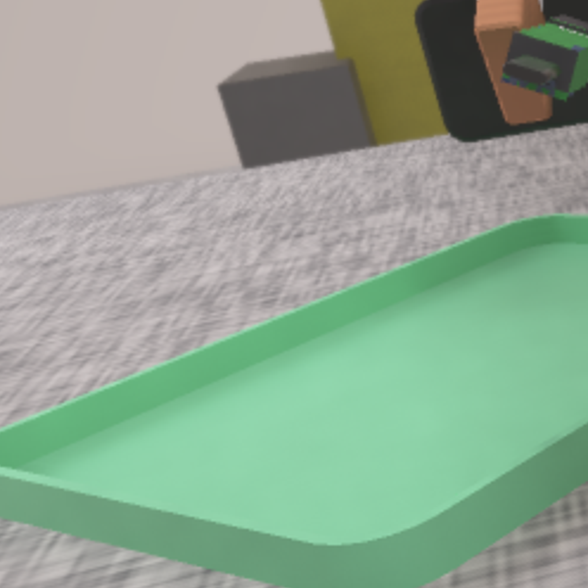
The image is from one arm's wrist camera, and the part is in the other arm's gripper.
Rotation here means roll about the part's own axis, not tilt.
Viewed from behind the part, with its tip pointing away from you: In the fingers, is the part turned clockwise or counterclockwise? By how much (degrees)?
Counterclockwise, 26 degrees
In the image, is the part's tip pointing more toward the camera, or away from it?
Toward
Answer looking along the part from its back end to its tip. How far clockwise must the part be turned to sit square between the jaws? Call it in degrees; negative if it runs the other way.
26
